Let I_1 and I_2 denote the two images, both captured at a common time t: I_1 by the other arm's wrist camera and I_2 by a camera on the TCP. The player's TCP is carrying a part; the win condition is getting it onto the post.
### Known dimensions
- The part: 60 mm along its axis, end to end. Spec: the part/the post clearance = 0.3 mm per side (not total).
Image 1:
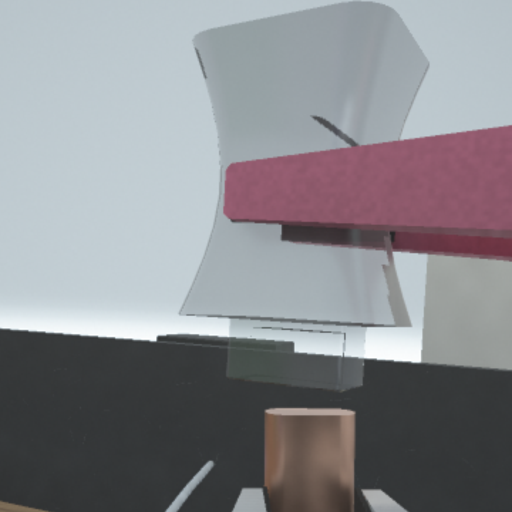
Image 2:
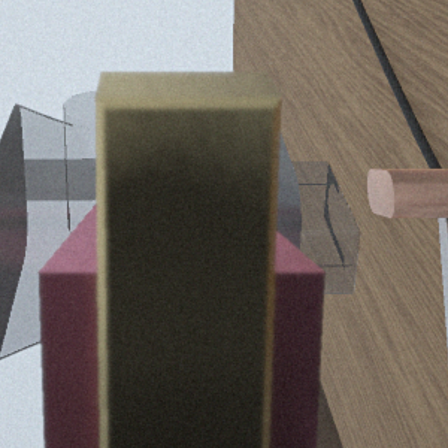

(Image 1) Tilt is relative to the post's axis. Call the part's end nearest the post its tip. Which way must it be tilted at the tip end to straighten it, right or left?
right

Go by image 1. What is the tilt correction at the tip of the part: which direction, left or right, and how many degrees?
Right, 3°

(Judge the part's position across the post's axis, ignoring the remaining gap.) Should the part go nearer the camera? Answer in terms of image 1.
No

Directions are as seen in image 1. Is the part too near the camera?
Yes

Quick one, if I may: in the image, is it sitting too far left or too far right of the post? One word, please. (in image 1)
left
